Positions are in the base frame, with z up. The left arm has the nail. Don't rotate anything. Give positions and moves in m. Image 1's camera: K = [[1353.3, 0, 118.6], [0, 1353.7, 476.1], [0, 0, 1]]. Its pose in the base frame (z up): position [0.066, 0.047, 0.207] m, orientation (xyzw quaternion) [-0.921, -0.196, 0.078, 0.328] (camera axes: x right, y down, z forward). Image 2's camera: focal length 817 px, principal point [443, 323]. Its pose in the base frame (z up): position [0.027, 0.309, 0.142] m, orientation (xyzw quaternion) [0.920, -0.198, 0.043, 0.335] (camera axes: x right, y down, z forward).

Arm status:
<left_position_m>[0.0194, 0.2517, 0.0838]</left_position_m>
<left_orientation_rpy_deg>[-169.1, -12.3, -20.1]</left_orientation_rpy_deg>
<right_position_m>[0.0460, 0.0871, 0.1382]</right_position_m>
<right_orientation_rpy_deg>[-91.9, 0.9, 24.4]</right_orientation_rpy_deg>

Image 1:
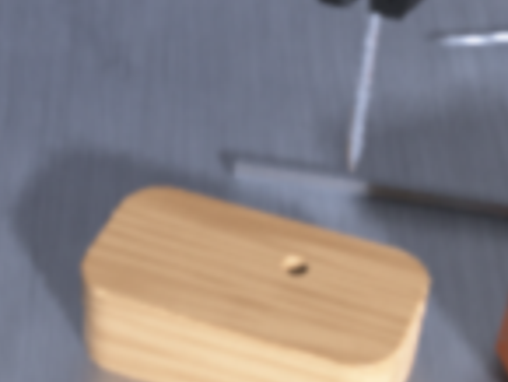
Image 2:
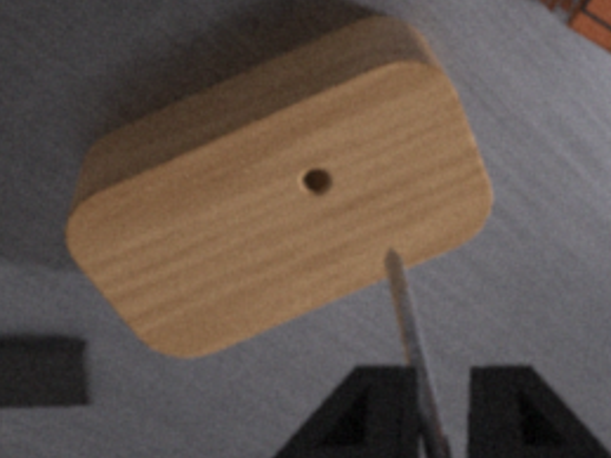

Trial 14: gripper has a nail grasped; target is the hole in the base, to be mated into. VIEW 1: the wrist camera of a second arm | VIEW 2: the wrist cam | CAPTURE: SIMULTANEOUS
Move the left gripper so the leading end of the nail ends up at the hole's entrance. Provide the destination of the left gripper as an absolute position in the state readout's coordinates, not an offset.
[0.0109, 0.2518, 0.0573]
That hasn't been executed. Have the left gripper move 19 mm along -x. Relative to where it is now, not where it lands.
[-0.0190, 0.0000, 0.0000]
